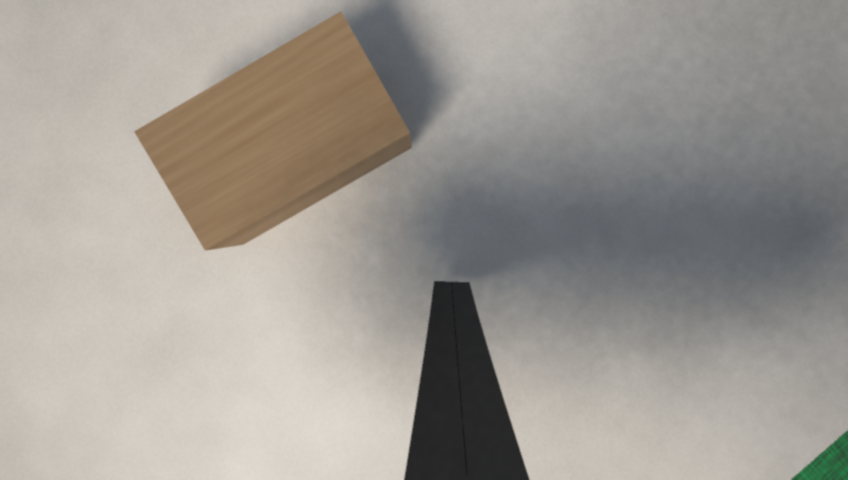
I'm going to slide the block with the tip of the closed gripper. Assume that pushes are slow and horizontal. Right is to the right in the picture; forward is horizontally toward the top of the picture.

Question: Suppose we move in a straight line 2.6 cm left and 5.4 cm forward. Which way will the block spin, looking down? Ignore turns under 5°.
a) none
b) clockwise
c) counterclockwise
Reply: c

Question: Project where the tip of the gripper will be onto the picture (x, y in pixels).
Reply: (362, 115)

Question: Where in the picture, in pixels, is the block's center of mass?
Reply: (286, 140)

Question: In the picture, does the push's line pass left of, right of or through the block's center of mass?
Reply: Right of it
